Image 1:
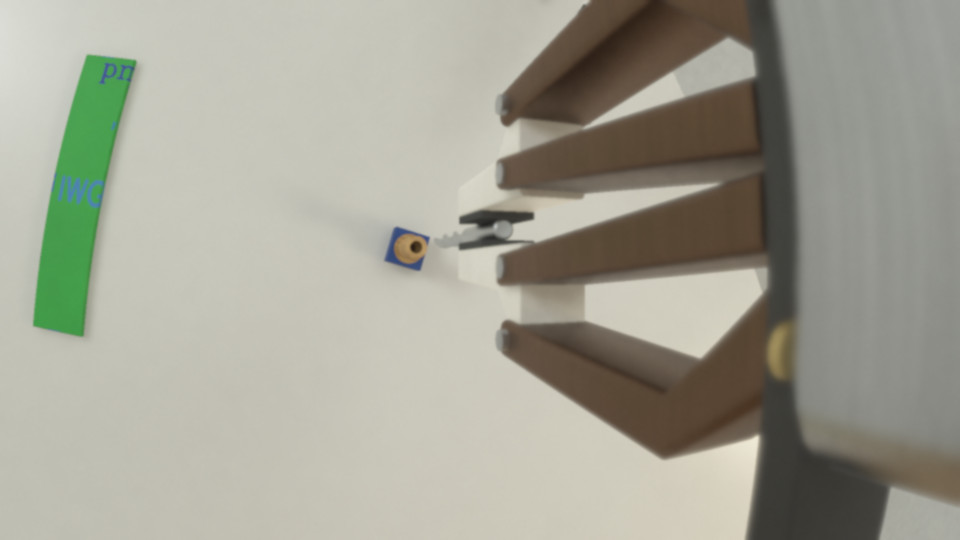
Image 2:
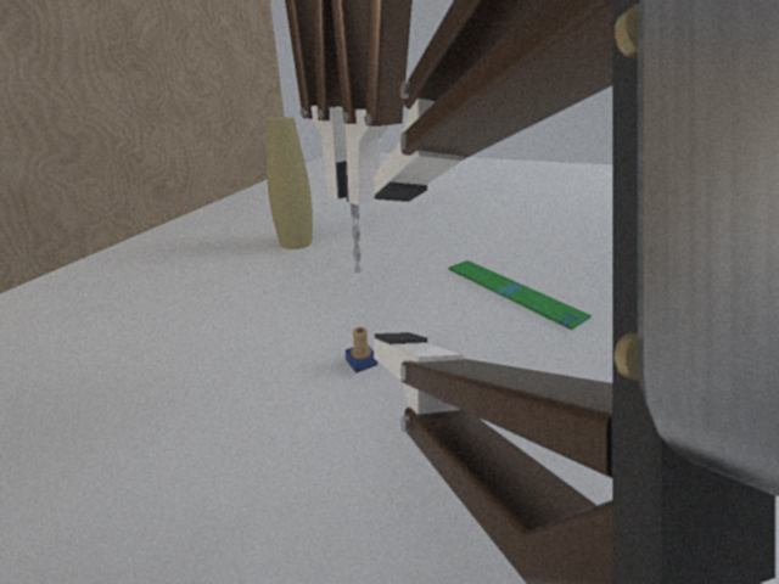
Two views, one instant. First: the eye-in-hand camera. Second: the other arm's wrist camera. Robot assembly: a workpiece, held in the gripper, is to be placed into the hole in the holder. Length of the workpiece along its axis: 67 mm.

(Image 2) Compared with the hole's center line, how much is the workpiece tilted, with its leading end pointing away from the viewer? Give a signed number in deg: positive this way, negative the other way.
0
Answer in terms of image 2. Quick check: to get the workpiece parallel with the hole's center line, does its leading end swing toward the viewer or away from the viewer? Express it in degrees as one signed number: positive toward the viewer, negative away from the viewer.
0
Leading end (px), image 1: (440, 242)
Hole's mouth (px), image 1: (416, 247)
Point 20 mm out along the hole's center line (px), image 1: (425, 245)
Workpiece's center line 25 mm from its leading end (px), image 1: (458, 238)
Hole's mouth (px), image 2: (360, 330)
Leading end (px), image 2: (357, 271)
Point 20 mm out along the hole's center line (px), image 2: (358, 305)
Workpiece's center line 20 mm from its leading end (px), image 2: (356, 242)
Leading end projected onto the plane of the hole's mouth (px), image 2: (360, 330)
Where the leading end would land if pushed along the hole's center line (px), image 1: (416, 247)
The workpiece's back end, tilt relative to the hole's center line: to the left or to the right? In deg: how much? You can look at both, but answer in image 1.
0 deg
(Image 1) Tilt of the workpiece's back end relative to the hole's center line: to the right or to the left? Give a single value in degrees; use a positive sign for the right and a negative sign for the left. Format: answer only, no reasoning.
0
